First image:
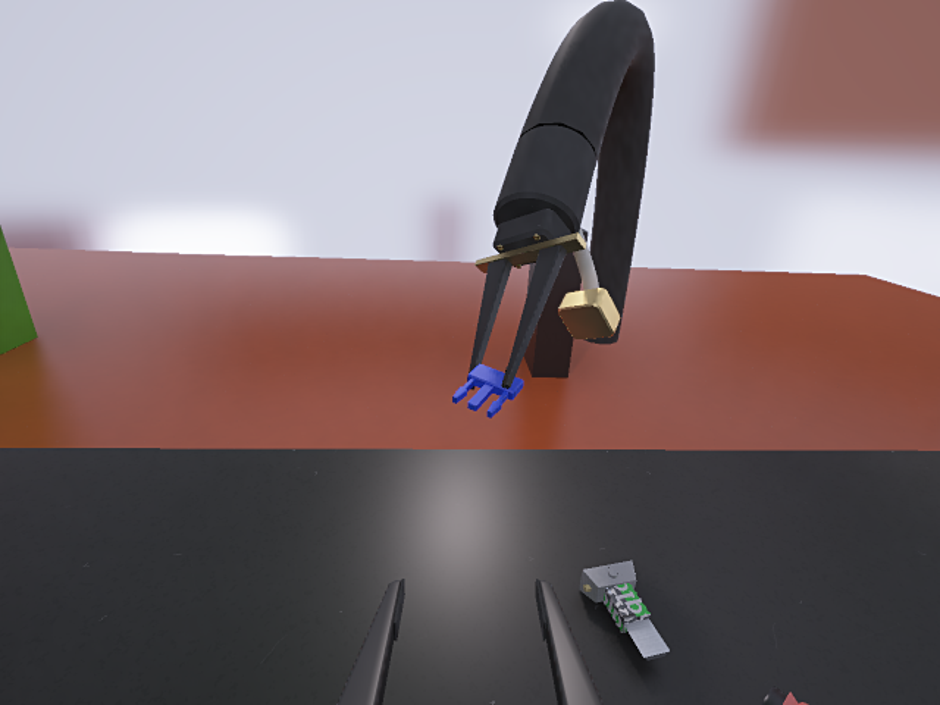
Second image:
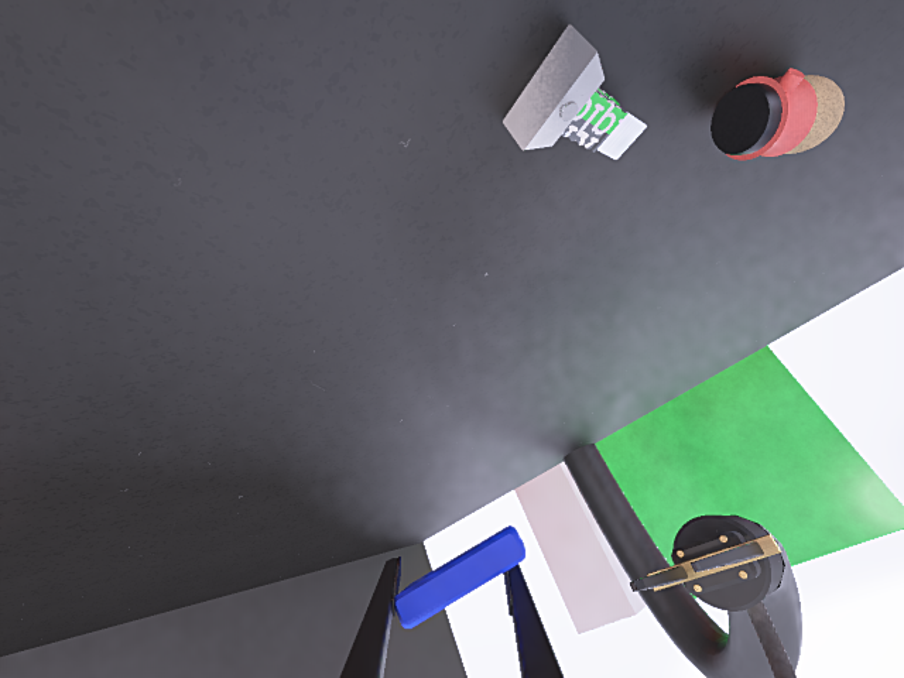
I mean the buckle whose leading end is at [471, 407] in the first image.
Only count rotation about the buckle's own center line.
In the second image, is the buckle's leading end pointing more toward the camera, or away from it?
Away
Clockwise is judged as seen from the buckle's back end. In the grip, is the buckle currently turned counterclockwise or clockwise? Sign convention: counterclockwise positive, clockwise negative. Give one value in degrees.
29
